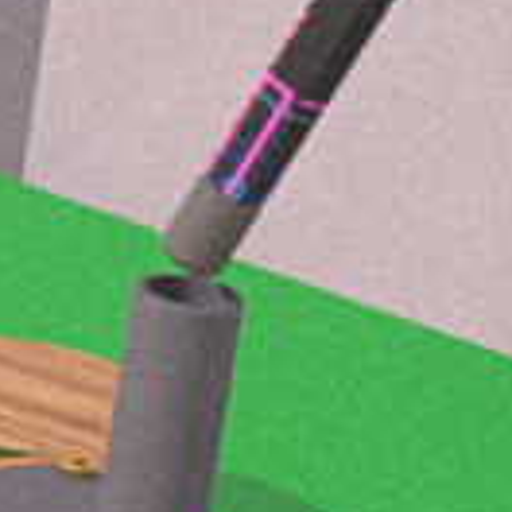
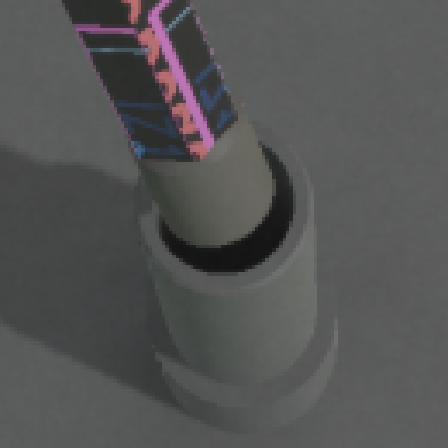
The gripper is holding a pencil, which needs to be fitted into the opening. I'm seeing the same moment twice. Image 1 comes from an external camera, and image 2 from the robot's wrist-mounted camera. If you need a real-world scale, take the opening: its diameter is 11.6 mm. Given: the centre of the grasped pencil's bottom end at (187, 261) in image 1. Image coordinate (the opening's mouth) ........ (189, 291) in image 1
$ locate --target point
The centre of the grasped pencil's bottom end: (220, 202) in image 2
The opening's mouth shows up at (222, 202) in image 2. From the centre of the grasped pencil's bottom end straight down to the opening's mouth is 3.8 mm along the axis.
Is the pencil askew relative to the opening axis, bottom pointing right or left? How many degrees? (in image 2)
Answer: right, 9°

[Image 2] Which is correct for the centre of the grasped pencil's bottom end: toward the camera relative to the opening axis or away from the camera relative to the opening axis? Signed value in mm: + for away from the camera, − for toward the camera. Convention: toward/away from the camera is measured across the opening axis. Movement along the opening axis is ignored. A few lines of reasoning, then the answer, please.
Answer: Image 2: bottom at (220, 202), opening at (222, 202)
Image 1: bottom at (187, 261), opening at (189, 291)
Let g be the gap along the axis, d the offset away from image 2's camera, and s the offset to the right in image 2
s ≈ -0.2 mm
In image 2 it looks 0.0 mm out along the axis: 0.27 g + 0.96 d = 0.0
In image 1 it looks 3.8 mm out along the axis: 0.95 g - 0.16 d - 0.28 s = 3.8
Solving: g = 3.8 mm, d = -1.1 mm
=> -1.1

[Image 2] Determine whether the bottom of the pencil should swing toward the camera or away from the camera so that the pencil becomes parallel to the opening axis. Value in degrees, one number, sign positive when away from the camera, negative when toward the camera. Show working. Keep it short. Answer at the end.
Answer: Bottom at (220, 202)
20 mm back along its center line: (151, 50)
If it were straight, that would be at (207, 125)
The difference has a component of 90.9 px away from the camera
At about 13.44 px/mm, that's 90.9 / 13.44 = 6.8 mm
Its tail end leans asin(6.8 / 20) = 20° that way, so its bottom points toward the camera
=> +20

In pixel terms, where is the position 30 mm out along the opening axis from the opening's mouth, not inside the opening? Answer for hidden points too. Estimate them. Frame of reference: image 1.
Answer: (224, 72)

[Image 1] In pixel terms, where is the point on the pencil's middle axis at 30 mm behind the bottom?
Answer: (306, 73)

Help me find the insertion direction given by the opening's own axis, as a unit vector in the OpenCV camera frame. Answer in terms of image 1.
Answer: [-0.12, 0.94, 0.31]

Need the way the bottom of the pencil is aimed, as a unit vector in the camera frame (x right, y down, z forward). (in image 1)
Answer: [-0.47, 0.81, 0.36]

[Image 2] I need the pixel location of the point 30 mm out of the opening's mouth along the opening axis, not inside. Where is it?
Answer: (202, 83)

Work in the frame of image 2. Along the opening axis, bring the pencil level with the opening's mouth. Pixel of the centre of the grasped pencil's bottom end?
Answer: (223, 214)

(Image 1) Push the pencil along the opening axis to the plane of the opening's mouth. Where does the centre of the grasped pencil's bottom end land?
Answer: (183, 288)

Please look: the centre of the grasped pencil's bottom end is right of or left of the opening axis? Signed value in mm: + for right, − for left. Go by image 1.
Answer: -0.8

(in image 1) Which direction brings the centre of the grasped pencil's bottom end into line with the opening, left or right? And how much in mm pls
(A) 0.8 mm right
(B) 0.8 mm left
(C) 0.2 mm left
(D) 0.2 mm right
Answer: A
